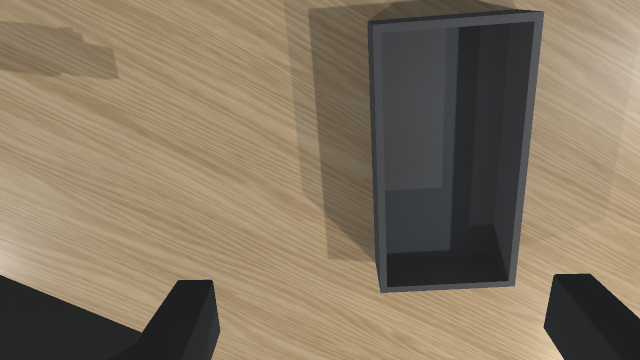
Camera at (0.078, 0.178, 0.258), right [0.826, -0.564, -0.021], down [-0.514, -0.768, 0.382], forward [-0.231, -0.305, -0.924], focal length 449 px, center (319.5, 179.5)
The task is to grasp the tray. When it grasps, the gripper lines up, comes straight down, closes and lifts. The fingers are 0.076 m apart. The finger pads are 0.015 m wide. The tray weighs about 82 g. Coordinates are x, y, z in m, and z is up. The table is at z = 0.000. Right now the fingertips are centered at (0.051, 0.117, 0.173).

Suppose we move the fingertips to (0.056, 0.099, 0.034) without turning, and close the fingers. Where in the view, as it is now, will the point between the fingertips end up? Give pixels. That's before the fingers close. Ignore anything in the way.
(378, 154)

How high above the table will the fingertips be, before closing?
0.034 m

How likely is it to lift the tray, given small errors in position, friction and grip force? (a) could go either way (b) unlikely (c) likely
a
